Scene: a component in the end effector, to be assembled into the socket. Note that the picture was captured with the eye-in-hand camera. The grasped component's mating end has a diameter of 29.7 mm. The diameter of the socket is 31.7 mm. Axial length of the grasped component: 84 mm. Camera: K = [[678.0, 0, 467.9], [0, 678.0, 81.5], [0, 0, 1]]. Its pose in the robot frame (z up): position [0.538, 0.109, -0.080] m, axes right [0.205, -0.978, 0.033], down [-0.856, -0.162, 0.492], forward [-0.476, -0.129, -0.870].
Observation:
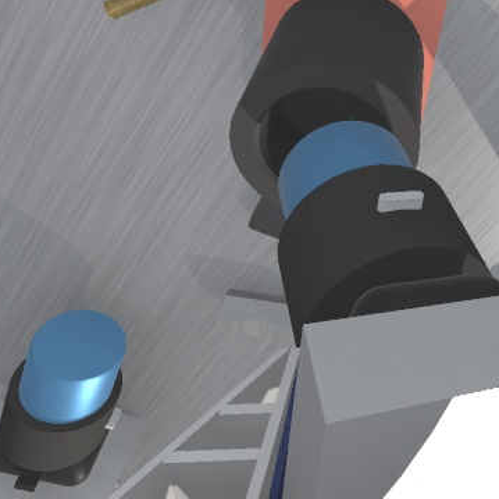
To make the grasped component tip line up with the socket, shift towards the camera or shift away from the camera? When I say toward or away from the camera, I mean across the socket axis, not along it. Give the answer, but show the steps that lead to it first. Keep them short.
Leading end at x=343, y=173, socket at x=325, y=147
Gap along the axis ≈ 7.6 mm
Pushed straight in, it lands at x=347, y=154
Its miss has a component of 2.5 px away from the camera
Scale that way ≈ 3.4 px/mm
Offset = 2.5 / 3.4 = 0.7 mm
Answer: towards
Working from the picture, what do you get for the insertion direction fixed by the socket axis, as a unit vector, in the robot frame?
[0.00, 0.00, -1.00]
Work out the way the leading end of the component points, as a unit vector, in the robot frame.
[-0.07, 0.33, -0.94]
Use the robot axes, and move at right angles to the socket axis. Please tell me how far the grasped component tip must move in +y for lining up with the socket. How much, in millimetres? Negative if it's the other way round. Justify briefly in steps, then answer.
Move right ≈ -5.4 mm, along [-0.07, -1.00, 0.00]
Move away from the camera ≈ -0.7 mm, along [-1.00, 0.07, 0.00]
y: -5.4 × -1.0 + -0.7 × 0.07 = 5.4 mm
Answer: 5.4
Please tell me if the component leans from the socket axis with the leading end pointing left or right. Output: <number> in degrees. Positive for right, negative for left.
-19
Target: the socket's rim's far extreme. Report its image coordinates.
x=314, y=197
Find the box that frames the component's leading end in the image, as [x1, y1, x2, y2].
[280, 120, 401, 222]
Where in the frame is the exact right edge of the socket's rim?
x=390, y=160
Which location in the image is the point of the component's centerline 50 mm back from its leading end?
x=407, y=338
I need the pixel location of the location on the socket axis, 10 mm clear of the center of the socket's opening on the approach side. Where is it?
x=318, y=172
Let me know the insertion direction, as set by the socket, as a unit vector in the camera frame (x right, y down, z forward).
[-0.03, -0.49, 0.87]
